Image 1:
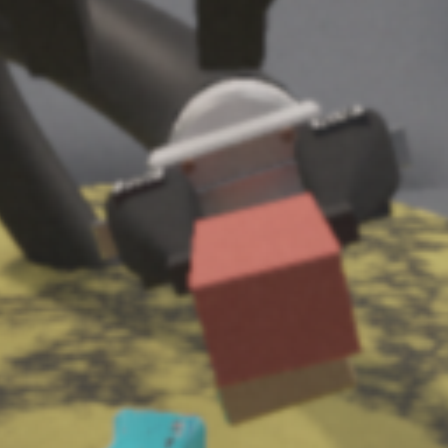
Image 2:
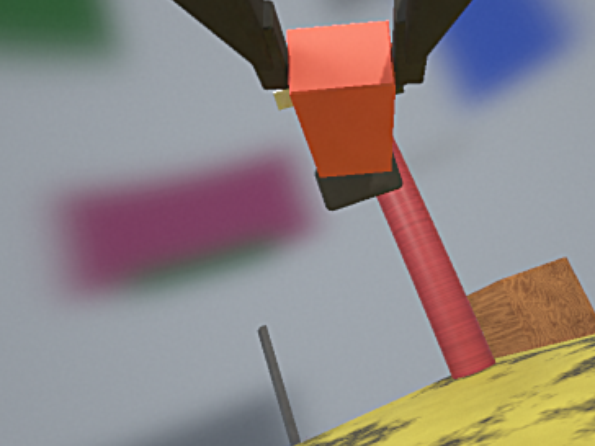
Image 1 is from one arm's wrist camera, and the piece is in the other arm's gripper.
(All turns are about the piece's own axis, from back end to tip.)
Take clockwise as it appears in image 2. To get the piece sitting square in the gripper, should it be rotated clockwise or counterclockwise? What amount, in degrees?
clockwise, 3°

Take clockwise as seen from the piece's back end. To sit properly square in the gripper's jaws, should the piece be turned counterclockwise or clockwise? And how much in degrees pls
clockwise, 3°
